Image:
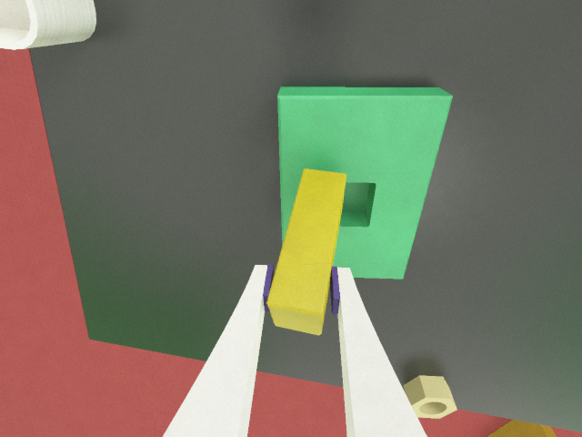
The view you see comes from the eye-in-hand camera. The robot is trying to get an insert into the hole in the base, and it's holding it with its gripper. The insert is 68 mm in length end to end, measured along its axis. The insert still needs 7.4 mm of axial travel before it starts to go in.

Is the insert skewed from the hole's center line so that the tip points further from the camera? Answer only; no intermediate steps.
No
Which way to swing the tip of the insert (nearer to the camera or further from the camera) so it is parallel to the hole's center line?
Further
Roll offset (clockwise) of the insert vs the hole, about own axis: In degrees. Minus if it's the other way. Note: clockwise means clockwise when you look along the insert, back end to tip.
0.0
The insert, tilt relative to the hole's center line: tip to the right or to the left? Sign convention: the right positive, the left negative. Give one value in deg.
14.4
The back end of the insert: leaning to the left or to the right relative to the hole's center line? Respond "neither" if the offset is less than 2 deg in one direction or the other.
Left
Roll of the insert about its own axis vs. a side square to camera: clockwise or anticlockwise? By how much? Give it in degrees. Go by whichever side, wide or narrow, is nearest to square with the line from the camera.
6.3 deg anticlockwise
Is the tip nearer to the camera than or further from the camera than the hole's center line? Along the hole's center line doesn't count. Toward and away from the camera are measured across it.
Nearer
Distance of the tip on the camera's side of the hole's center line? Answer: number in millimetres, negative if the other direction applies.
17.4
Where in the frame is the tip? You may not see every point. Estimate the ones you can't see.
[324, 188]
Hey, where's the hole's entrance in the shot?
[353, 205]
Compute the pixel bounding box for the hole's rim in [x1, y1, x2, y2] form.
[331, 182, 376, 227]
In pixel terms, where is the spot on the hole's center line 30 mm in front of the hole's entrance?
[360, 239]
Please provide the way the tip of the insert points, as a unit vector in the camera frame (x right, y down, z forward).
[0.22, -0.81, 0.55]
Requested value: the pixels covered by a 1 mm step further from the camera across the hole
1.5
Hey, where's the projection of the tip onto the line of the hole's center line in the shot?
[354, 213]
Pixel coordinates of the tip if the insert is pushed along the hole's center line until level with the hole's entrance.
[323, 181]
